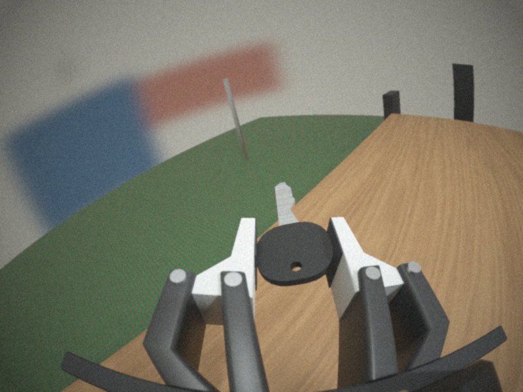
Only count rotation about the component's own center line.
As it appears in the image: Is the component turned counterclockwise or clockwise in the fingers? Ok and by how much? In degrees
counterclockwise, 13°
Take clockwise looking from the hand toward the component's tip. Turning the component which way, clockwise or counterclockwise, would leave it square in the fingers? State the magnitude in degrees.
clockwise, 13°
